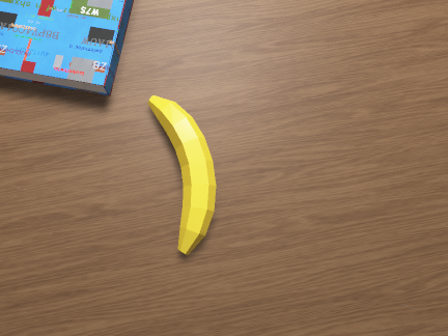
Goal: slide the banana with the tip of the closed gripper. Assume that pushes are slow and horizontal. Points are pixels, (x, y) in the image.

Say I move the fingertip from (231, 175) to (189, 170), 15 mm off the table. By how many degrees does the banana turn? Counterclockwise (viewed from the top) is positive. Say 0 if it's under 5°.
-13
